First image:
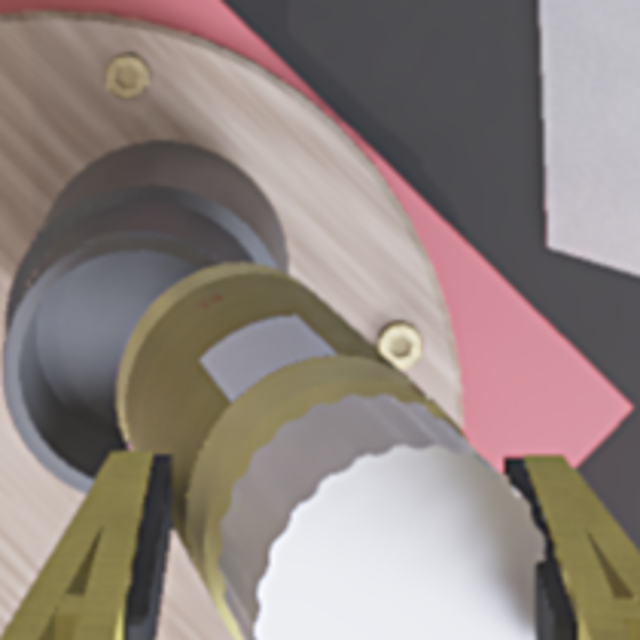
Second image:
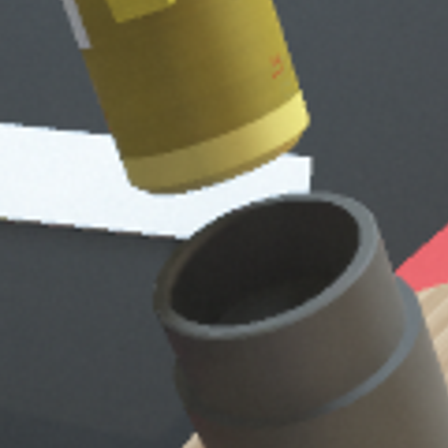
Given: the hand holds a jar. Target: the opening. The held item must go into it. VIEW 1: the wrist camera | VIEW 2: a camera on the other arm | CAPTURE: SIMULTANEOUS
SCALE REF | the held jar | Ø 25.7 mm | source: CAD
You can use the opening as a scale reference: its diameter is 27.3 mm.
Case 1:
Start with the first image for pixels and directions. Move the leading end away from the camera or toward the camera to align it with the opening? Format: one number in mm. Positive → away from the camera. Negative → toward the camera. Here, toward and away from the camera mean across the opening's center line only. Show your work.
The first image: leading end at (229, 376), opening at (137, 369)
The second image: leading end at (221, 163), opening at (260, 260)
Let g be the gap along the axis, d the offset away from the first image's camera, and s the offset to the right in the first image
s ≈ 10.3 mm
In the first image it looks -1.6 mm out along the axis: 0.33 g + 0.94 d - 0.07 s = -1.6
In the second image it looks 14.5 mm out along the axis: 0.84 g - 0.22 d + 0.5 s = 14.5
Solving: g = 10.0 mm, d = -4.4 mm
So: 4.4
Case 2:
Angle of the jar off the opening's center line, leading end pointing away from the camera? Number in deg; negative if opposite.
3
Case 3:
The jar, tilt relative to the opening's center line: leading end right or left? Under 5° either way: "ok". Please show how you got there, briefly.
Leading end at (229, 376)
50 mm back along its center line: (384, 575)
If it were straight, that would be at (210, 593)
The difference has a component of 171.5 px right
At about 12.47 px/mm, that's 171.5 / 12.47 = 13.8 mm
Its rear end leans asin(13.8 / 50) = 16° that way, so its leading end points left
So: left
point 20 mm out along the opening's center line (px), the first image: (120, 435)
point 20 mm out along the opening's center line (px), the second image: (211, 140)
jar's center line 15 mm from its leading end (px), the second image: (187, 61)
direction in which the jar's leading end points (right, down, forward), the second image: [0.38, 0.88, 0.30]
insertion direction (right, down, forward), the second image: [0.44, 0.72, 0.53]
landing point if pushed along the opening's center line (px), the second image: (244, 220)
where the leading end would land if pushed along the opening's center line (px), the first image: (232, 346)
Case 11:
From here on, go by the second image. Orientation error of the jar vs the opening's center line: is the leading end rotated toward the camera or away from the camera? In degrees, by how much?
16° toward
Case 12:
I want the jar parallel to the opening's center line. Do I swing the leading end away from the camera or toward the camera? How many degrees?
16° away
